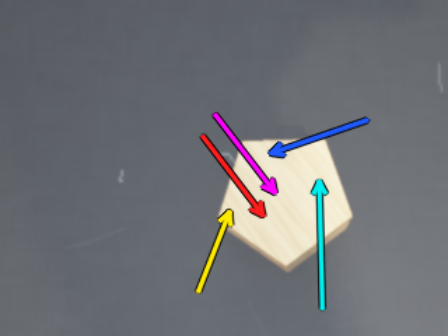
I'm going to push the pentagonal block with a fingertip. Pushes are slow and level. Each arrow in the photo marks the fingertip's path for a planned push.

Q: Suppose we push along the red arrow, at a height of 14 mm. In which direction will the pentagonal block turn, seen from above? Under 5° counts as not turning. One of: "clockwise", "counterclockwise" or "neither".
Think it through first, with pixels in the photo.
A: The push goes from (203, 136) to (262, 215).
In the photo, it goes mostly down.
The center of mass is at (285, 203).
The push's line passes left of the center of mass.
Pushing down, left of the center of mass, turns it counterclockwise.
Answer: counterclockwise
